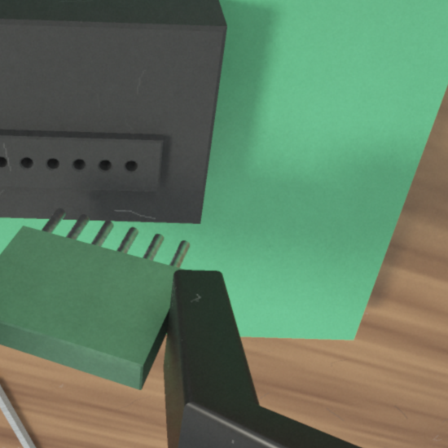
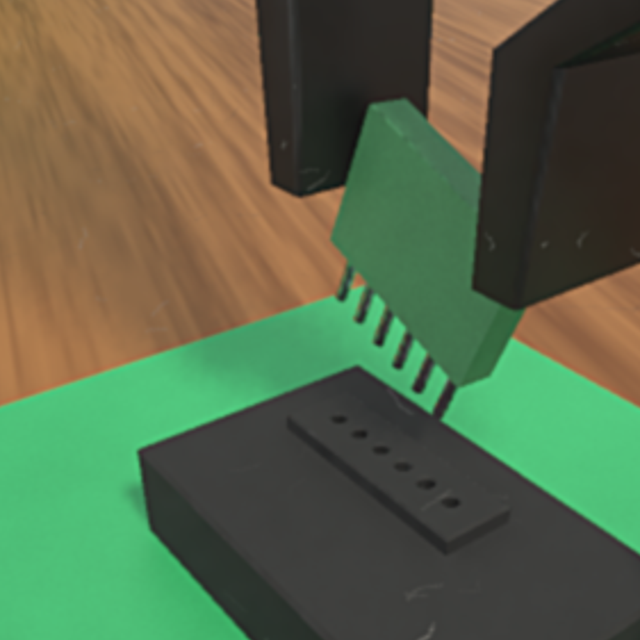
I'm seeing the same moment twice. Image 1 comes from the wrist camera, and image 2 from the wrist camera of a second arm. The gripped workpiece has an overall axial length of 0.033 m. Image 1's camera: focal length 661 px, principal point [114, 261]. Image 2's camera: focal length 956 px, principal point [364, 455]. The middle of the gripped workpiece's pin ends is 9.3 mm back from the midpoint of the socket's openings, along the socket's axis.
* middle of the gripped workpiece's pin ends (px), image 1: [121, 227]
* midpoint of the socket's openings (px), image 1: [66, 164]
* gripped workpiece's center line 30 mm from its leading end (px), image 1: [54, 337]
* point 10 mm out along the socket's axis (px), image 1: [62, 193]
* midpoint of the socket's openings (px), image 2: [391, 456]
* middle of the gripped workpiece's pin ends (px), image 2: [388, 353]
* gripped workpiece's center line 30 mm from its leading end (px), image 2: [454, 189]
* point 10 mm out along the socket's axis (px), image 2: [393, 398]
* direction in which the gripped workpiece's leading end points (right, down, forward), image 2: [-0.26, 0.61, 0.75]
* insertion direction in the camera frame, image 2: [-0.01, 0.81, 0.59]
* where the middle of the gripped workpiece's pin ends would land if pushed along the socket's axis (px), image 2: [386, 405]
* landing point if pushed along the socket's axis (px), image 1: [121, 200]

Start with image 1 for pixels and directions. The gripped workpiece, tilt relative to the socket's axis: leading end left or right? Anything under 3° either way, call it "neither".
right

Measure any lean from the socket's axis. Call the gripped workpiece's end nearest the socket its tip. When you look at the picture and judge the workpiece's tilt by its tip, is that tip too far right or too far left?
The tip is too far right.

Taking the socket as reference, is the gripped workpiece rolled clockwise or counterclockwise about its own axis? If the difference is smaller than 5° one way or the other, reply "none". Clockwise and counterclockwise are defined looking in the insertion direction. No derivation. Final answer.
none

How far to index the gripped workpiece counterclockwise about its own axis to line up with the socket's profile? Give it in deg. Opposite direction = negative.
0.0

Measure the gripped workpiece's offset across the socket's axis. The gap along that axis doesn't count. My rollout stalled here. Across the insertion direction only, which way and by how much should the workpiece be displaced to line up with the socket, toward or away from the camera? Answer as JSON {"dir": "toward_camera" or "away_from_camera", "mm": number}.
{"dir": "toward_camera", "mm": 7}

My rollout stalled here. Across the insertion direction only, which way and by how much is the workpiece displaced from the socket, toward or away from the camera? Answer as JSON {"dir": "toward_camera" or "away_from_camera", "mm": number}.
{"dir": "away_from_camera", "mm": 7}

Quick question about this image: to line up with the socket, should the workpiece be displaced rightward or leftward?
It should be displaced leftward.

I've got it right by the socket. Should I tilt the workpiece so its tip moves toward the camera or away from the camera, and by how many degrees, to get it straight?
Tip away from the camera, 4.1°

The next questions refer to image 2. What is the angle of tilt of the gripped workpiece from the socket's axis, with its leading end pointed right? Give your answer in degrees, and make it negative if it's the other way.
-15.1

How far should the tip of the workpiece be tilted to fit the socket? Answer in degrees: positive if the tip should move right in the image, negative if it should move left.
+15.1°

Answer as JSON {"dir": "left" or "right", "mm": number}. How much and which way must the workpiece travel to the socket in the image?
{"dir": "right", "mm": 1}
